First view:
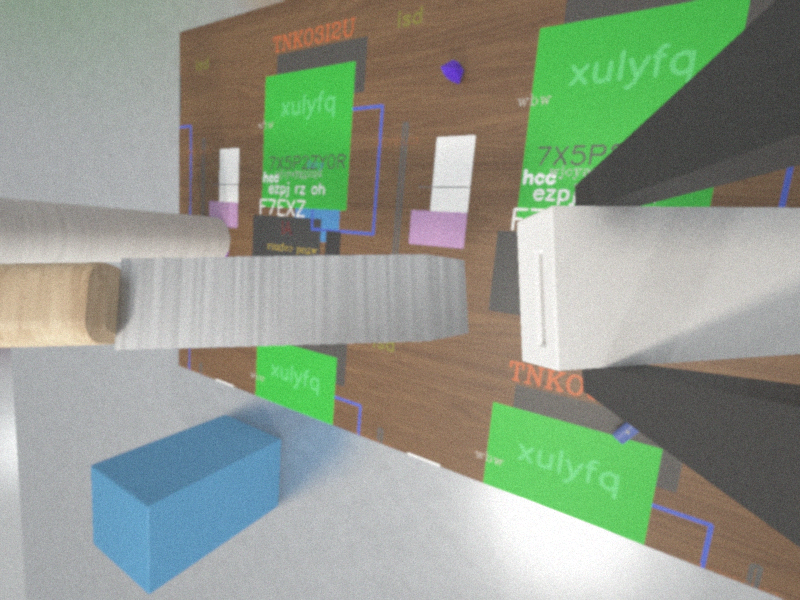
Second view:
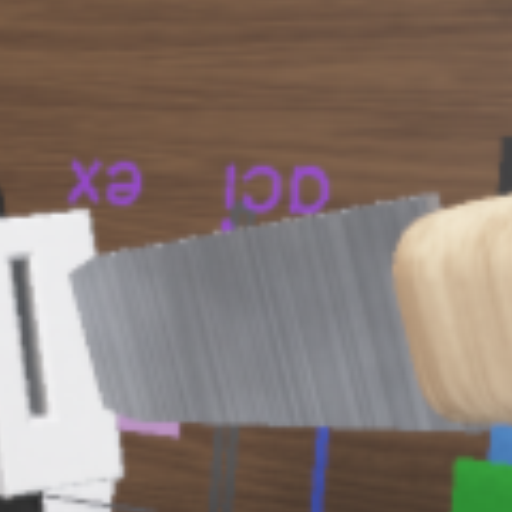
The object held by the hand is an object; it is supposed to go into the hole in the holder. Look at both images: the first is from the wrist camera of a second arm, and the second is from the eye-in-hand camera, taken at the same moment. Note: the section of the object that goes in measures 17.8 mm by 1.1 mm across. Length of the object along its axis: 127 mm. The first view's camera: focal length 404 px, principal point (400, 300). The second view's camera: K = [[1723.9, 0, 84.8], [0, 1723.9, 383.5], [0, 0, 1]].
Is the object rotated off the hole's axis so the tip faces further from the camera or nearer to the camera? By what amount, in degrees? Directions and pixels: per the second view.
6° nearer

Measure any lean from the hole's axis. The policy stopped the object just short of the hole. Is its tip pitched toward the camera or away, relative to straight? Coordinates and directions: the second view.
Its tip is pitched toward the camera.

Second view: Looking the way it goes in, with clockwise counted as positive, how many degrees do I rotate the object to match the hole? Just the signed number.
+8

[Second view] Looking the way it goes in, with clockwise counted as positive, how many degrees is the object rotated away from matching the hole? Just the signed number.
-8

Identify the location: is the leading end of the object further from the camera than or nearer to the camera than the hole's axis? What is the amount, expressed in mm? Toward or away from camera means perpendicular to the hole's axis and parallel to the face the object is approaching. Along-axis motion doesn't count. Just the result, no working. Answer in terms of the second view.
1.8 mm further

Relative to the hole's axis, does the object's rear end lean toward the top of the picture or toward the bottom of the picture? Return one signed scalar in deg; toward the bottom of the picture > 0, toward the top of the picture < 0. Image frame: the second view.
1
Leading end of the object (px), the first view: (466, 296)
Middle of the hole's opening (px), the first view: (540, 298)
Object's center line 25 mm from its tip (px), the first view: (343, 298)
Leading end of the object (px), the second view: (87, 340)
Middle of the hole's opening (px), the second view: (32, 337)
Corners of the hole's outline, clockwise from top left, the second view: (12, 258), (30, 256), (51, 416), (33, 419)
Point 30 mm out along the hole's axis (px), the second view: (113, 328)
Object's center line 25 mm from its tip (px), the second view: (191, 332)
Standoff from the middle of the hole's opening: 15.4 mm
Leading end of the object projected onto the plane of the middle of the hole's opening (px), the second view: (47, 344)
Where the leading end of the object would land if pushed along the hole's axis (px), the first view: (535, 294)
